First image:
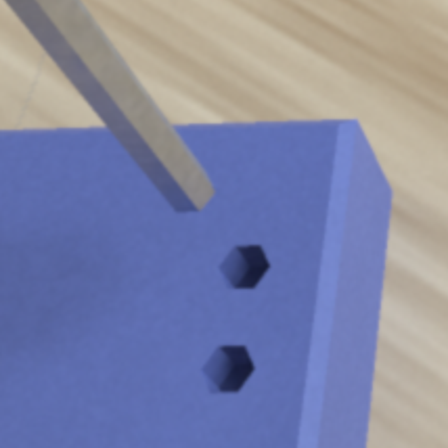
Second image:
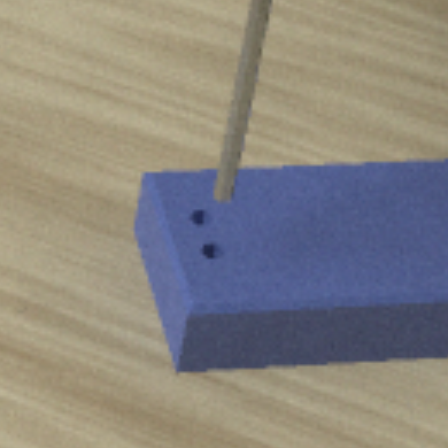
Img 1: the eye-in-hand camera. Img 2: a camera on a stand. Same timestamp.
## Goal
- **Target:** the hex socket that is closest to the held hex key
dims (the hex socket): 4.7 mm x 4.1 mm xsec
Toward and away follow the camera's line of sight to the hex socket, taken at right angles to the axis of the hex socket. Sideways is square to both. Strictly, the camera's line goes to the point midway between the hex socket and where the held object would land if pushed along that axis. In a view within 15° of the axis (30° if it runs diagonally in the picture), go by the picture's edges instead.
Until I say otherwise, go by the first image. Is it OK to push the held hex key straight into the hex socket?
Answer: Yes. It's lined up and straight, so slide it straight in.
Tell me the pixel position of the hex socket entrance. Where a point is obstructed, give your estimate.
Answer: (244, 267)
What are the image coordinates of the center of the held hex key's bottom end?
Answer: (192, 194)
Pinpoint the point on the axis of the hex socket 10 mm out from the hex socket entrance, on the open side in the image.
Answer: (205, 217)
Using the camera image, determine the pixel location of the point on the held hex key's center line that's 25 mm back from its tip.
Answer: (55, 15)
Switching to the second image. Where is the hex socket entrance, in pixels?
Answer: (212, 251)
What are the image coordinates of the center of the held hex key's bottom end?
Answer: (222, 197)
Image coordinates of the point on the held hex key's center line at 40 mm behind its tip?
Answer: (257, 22)
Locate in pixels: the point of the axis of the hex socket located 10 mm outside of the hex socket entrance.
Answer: (220, 211)
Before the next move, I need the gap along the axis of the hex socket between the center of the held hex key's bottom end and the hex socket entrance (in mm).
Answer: 13.7 mm
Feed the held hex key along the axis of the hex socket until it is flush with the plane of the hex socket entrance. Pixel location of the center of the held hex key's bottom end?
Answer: (211, 252)
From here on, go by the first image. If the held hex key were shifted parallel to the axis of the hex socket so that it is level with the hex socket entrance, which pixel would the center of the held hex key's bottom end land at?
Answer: (247, 264)
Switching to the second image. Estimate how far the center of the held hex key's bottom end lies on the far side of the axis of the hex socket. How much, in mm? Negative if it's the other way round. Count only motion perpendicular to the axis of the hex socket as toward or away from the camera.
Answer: -0.3
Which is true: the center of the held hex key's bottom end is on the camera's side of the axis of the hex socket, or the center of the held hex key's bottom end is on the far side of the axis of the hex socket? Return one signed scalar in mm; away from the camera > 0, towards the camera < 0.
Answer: -0.3
